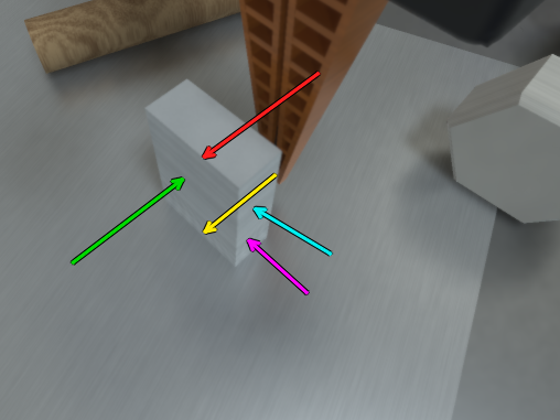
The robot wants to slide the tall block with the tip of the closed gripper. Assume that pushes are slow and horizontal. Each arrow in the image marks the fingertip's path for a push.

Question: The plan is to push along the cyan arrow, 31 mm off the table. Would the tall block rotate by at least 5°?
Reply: No
